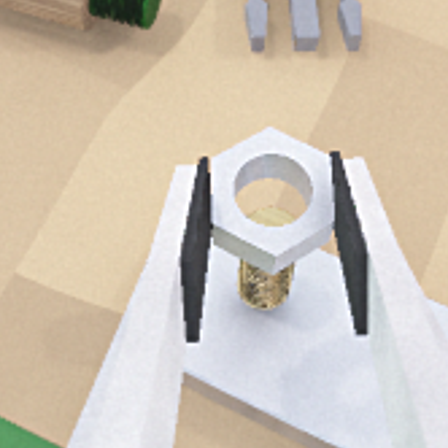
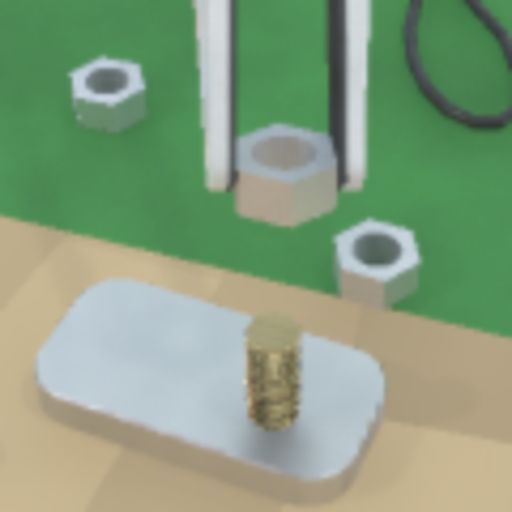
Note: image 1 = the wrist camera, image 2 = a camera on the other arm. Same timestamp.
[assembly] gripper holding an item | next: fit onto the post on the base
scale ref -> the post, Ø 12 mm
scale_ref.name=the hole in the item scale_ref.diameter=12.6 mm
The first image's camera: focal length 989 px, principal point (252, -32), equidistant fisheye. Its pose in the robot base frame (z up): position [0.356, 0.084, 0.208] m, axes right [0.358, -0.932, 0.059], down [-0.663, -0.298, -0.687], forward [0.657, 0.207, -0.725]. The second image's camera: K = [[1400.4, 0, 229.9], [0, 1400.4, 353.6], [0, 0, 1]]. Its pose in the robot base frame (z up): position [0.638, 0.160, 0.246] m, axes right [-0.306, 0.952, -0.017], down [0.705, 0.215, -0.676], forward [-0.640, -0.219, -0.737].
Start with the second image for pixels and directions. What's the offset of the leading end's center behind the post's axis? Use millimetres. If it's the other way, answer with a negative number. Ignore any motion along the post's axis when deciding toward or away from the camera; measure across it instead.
11.1
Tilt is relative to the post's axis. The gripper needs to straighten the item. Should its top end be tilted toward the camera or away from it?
toward
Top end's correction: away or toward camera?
toward
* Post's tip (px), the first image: (272, 231)
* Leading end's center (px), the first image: (269, 212)
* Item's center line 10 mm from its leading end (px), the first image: (272, 190)
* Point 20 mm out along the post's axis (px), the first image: (280, 179)
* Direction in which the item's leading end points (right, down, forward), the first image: [-0.04, 0.58, 0.82]
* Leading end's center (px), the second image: (283, 197)
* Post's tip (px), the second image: (273, 331)
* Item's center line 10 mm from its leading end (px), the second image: (284, 153)
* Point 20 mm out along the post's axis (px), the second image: (274, 261)
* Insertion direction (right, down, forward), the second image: [0.02, 0.68, 0.74]
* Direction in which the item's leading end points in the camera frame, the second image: [0.00, 0.77, 0.63]
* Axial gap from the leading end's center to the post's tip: 26.8 mm
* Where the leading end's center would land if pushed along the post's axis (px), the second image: (281, 293)
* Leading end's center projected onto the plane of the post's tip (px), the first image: (259, 281)
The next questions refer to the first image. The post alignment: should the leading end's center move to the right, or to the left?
Right
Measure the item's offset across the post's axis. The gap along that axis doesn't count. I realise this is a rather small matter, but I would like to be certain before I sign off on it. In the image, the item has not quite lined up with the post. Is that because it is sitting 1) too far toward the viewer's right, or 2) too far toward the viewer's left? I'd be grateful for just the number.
2
